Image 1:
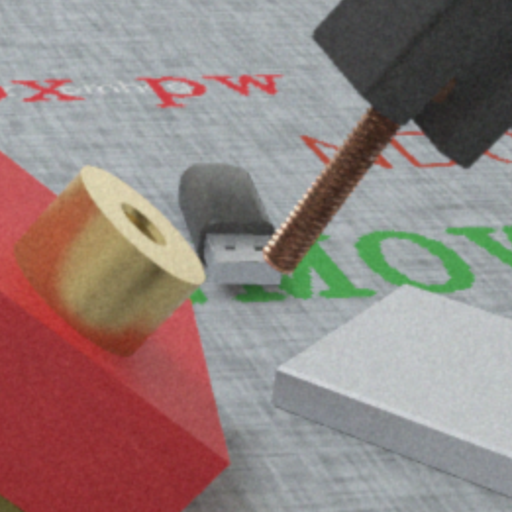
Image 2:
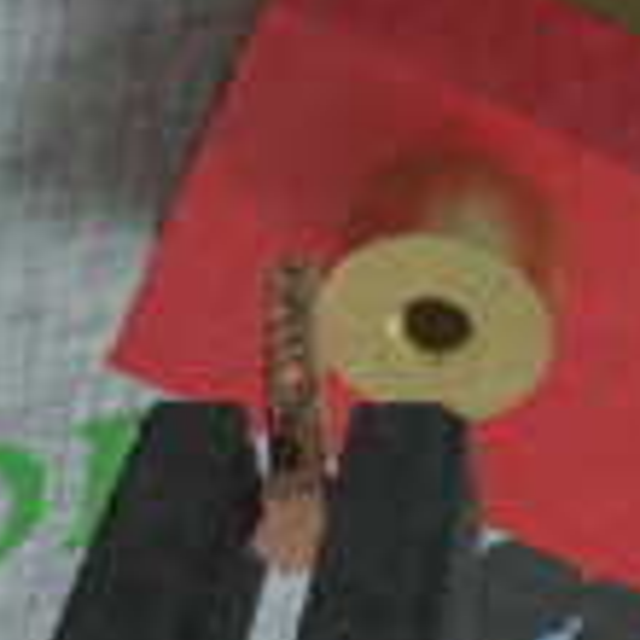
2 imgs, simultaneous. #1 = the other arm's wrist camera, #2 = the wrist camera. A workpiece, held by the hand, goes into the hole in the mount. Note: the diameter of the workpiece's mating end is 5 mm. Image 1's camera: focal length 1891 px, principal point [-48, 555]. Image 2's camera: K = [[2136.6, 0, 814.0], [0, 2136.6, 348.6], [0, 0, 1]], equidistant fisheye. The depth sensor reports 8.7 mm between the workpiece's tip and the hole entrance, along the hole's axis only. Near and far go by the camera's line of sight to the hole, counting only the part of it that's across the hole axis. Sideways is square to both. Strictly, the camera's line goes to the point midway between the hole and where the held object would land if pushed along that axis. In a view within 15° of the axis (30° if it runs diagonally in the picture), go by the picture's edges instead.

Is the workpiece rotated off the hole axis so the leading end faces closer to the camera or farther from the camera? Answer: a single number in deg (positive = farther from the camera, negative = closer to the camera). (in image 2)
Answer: 5
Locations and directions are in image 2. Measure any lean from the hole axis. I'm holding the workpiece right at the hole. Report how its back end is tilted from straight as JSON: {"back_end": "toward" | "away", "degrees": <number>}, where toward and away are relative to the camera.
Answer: {"back_end": "toward", "degrees": 5}
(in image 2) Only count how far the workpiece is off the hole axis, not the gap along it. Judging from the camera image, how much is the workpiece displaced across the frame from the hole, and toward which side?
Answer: 13.4 mm toward the left
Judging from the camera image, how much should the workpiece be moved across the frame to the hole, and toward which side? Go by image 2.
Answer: 13.4 mm toward the right
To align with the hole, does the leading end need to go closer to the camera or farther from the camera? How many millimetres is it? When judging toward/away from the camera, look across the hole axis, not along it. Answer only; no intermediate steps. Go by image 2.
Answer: 9.0 mm farther
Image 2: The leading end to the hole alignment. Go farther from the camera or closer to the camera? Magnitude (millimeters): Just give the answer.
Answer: 9.0 mm farther
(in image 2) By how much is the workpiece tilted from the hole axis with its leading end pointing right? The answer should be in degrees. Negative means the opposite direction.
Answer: -12
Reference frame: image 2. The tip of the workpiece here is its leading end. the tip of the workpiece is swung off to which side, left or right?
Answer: left
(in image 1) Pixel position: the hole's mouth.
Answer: [143, 224]
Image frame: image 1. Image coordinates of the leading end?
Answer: [277, 262]
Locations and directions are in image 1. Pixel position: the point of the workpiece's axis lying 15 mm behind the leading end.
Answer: [344, 171]
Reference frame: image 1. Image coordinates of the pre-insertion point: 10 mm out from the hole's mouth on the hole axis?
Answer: [195, 169]
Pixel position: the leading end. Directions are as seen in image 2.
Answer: [292, 277]
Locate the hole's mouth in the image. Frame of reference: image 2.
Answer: [433, 331]
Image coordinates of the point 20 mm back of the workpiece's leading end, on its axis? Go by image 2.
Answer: [297, 430]
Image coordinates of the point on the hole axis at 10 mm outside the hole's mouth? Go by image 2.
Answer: [415, 403]
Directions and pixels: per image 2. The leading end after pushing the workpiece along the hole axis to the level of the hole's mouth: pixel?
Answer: [312, 217]
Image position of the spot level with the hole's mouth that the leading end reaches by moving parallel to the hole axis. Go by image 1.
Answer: [230, 310]
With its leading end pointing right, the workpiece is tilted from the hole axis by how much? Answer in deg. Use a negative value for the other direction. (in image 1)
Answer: 8
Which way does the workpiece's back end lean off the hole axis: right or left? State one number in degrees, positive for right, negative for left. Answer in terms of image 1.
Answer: -8
